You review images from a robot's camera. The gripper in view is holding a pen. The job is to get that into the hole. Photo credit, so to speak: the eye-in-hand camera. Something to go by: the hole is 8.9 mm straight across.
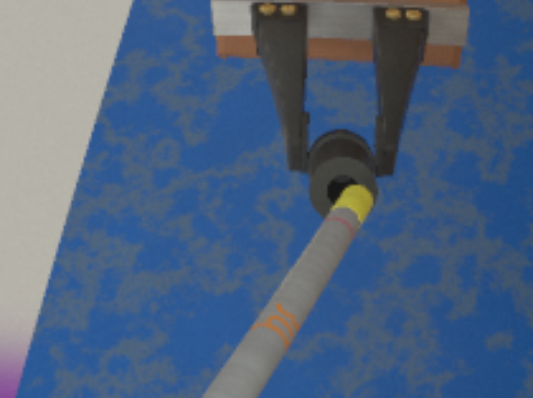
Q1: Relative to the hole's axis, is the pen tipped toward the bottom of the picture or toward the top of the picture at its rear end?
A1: Down
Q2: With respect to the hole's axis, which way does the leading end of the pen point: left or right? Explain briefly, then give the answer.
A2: Leading end at (358, 197)
50 mm back along its center line: (294, 298)
If it were straight, that would be at (367, 254)
The difference has a component of 67.7 px left
At about 4.96 px/mm, that's 67.7 / 4.96 = 13.6 mm
Its rear end leans asin(13.6 / 50) = 16° that way, so its leading end points right
Final answer: Right
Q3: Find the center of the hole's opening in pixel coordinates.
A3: (343, 191)
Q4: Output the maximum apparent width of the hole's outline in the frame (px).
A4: 33 px
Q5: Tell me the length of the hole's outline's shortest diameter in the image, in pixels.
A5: 32 px
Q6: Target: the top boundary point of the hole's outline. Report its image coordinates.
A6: (344, 175)
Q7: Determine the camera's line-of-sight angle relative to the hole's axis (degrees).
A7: 12 degrees
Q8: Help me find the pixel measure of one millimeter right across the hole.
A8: 3.7
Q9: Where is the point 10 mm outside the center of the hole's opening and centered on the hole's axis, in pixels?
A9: (343, 199)
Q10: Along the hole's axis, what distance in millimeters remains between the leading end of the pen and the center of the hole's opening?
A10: Unclear when looking along the axis: roughly 6 to 28 mm. A look from the side would settle it.
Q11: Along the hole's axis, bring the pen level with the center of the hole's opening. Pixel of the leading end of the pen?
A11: (357, 190)
